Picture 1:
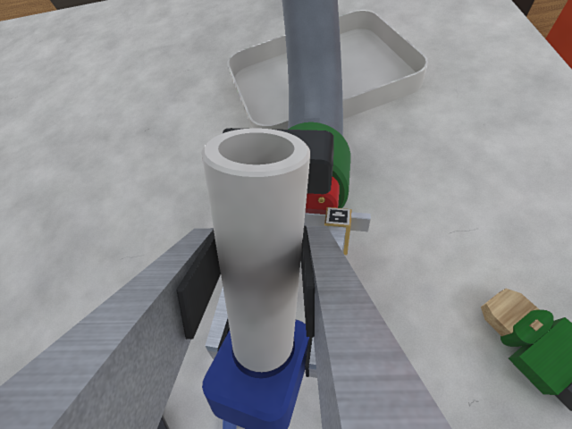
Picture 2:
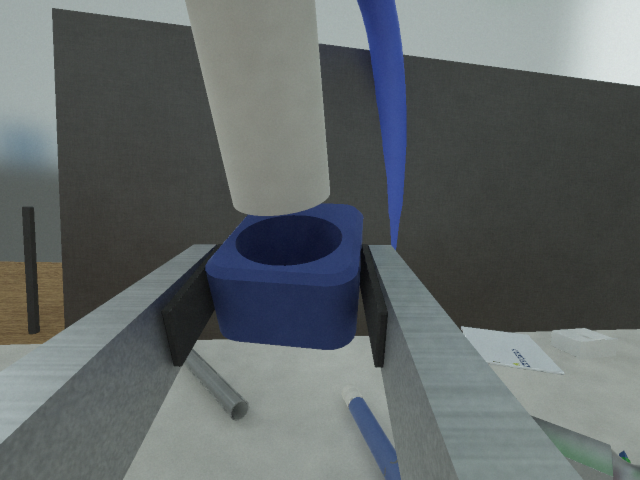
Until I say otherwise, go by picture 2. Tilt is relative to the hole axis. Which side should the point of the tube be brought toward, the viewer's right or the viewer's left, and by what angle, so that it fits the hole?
The viewer's left, 3.6°
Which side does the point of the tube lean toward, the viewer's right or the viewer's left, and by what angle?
The viewer's right, 3.6°
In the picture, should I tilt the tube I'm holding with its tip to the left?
Yes
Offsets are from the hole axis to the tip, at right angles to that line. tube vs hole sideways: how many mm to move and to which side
1 mm, right
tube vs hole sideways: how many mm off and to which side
1 mm, left
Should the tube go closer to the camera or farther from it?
Closer
